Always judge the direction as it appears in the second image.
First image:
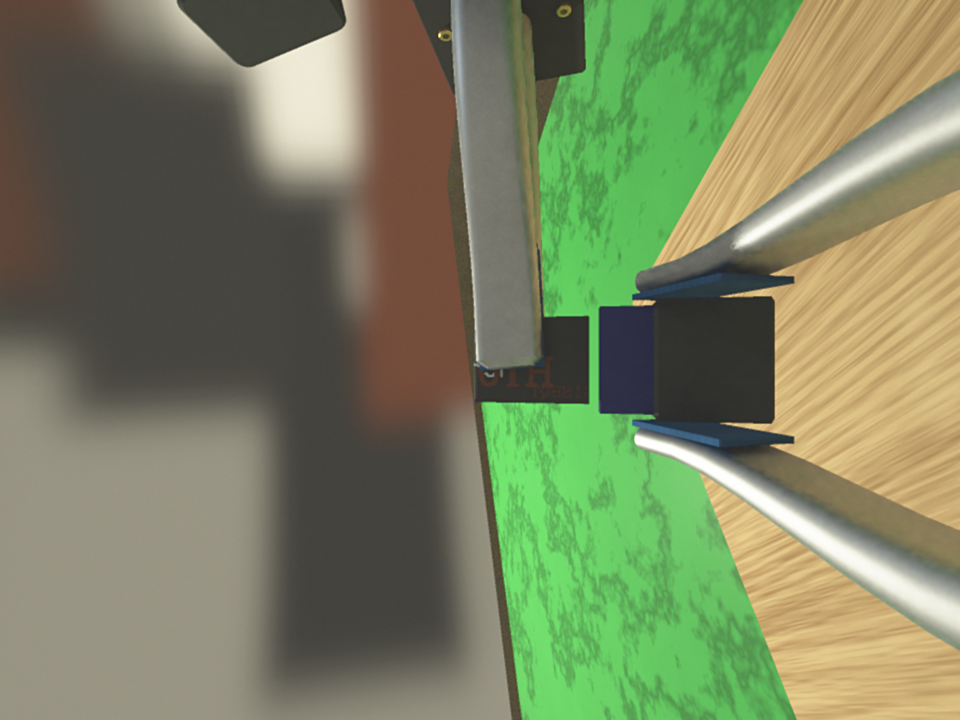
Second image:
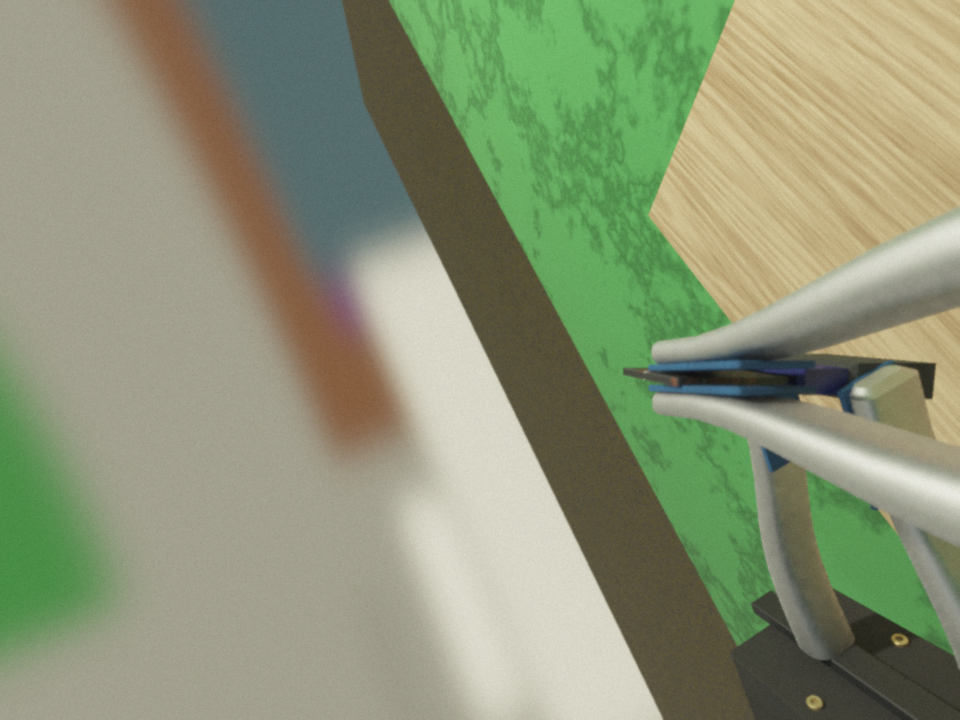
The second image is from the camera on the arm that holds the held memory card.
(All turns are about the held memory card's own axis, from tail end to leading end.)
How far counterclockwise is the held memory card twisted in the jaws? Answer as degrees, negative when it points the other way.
-7
